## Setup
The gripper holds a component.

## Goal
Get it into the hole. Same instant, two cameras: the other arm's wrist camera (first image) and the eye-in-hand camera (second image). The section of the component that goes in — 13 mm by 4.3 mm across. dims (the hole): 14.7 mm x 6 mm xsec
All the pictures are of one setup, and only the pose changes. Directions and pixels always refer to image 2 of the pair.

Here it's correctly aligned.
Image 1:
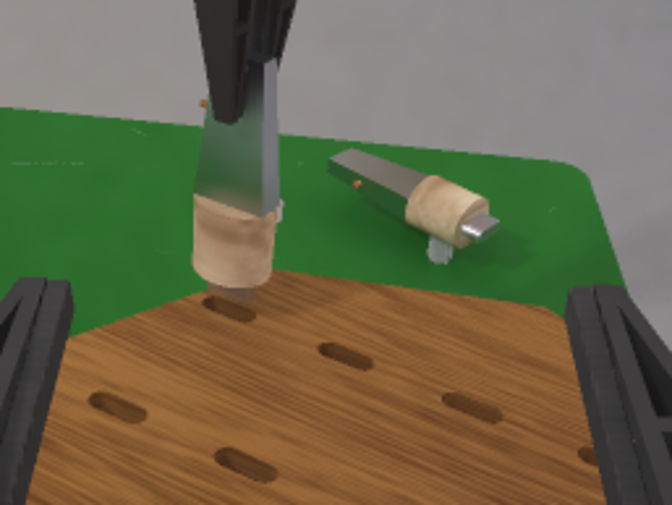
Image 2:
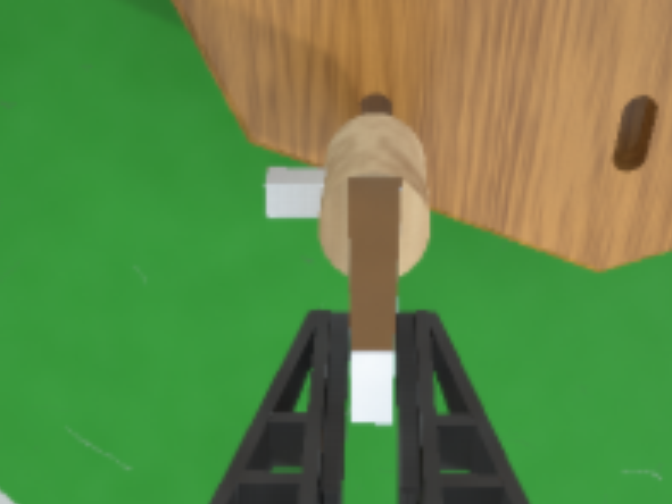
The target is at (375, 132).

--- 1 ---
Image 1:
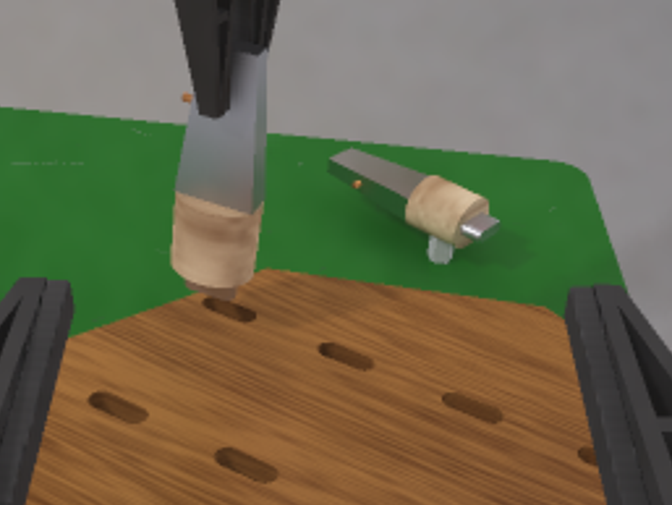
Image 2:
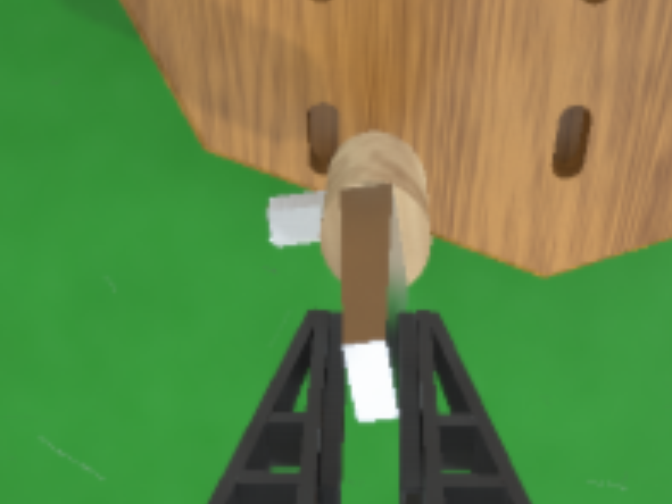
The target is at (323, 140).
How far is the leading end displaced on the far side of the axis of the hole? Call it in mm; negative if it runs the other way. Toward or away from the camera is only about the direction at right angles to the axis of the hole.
-0.9
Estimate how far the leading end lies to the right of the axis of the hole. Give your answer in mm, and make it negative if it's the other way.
10.0
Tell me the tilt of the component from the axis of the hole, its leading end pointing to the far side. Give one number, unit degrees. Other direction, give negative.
2.6
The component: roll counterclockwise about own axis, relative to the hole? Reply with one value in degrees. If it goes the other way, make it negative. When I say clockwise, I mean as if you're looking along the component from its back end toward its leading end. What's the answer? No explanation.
8.9
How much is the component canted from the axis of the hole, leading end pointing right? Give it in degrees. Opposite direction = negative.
0.4
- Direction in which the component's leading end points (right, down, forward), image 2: [0.03, -0.60, 0.80]

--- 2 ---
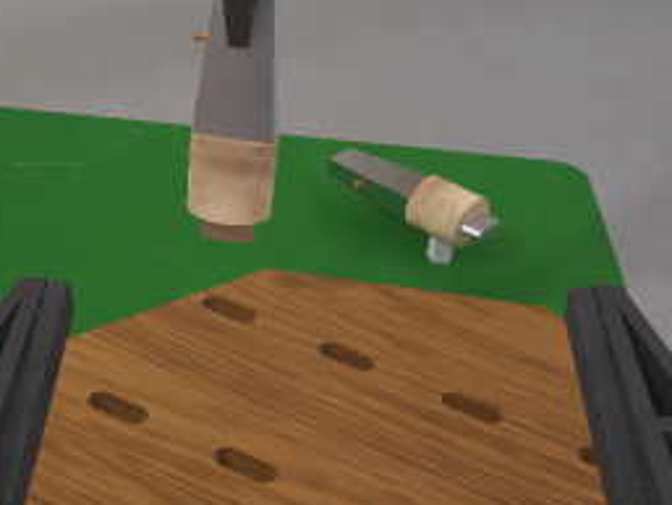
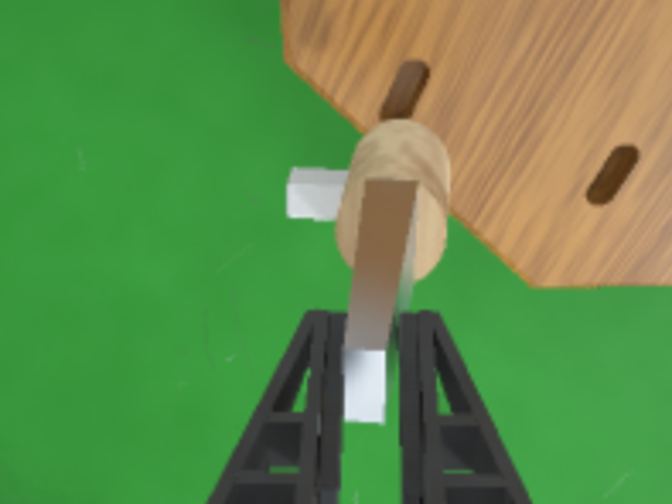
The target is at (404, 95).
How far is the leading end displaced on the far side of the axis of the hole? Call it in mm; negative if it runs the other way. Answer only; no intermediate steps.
1.7
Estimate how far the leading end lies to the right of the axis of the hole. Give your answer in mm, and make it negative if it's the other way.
-1.0
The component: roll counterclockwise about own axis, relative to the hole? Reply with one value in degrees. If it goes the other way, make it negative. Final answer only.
22.1
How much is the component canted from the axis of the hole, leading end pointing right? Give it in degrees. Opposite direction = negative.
6.9
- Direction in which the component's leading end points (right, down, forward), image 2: [0.12, -0.65, 0.75]

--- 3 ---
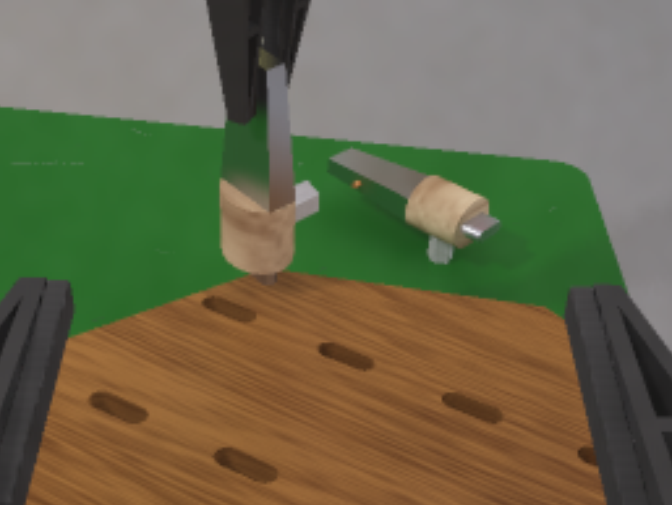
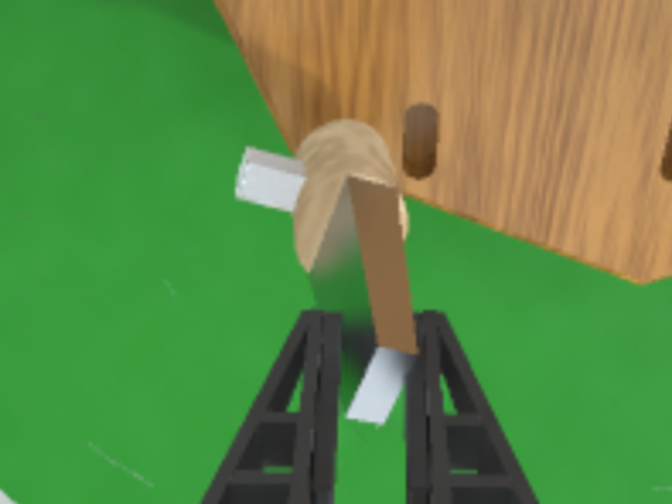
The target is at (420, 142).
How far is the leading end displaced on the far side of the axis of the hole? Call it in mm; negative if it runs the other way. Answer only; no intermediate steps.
0.7
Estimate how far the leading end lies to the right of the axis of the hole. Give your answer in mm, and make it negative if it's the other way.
-14.7
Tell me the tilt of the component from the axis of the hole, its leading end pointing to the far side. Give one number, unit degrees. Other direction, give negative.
0.1
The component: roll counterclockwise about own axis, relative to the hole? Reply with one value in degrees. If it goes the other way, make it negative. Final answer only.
-19.5
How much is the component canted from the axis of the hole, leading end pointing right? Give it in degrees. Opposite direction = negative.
-7.4
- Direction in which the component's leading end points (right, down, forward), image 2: [-0.11, -0.65, 0.75]

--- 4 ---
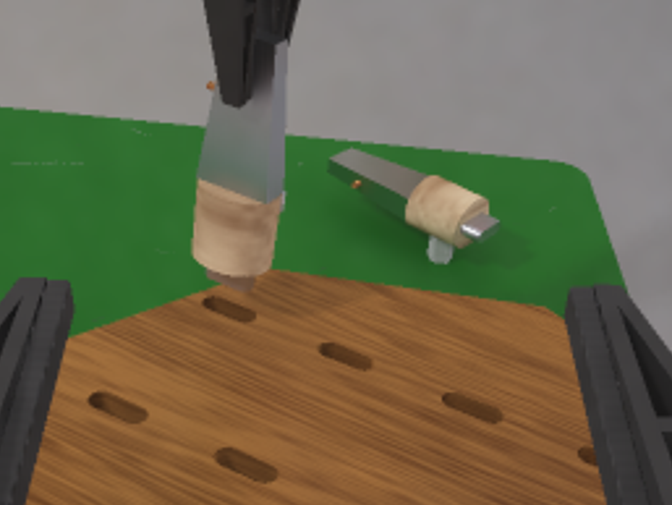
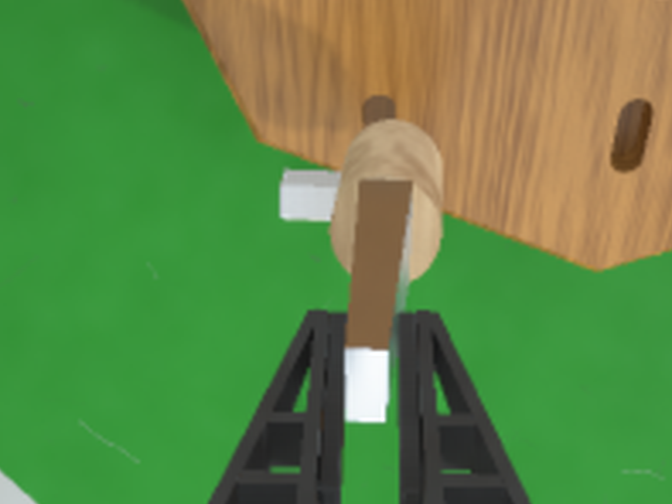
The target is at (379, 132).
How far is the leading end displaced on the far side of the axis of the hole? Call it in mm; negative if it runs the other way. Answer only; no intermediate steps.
-1.2
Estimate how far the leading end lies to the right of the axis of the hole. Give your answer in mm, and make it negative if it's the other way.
2.9
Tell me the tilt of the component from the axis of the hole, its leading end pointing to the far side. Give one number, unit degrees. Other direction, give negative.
1.1
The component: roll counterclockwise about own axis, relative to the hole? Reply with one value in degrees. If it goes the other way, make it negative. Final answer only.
0.0
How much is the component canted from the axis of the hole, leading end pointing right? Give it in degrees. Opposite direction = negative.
2.8
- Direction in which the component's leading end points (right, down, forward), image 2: [0.09, -0.65, 0.76]

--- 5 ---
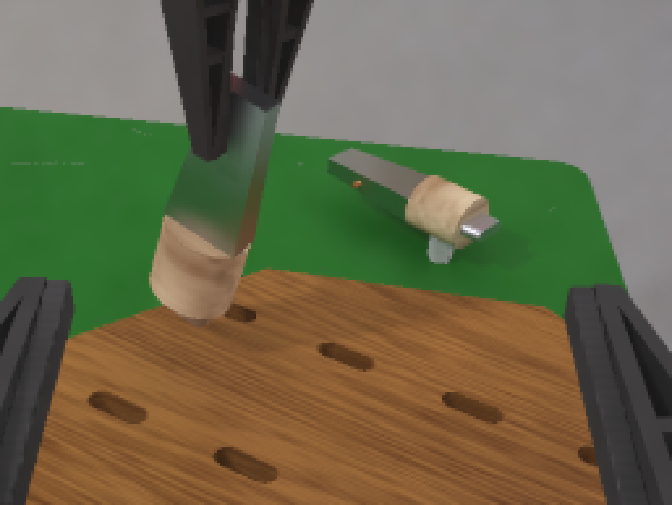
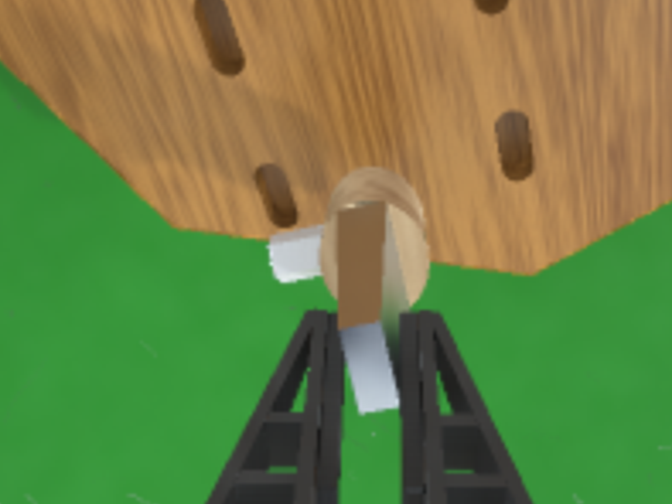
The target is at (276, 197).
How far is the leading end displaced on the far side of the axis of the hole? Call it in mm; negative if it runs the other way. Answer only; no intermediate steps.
-6.1
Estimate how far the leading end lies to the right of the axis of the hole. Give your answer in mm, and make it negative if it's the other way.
18.6
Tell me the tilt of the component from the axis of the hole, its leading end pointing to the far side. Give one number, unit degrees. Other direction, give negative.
13.8
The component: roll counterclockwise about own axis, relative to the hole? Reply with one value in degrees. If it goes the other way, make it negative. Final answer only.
-1.1
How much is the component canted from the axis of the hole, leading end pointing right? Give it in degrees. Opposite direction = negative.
1.9
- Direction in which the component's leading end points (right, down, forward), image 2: [0.03, -0.47, 0.88]
